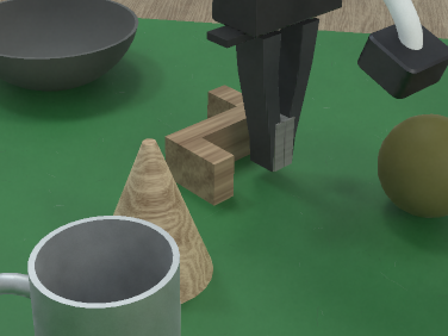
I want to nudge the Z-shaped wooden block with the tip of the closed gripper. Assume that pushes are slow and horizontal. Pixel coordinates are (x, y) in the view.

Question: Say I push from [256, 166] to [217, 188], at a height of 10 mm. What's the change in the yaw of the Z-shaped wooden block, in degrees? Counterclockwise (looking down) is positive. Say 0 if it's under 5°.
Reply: -13
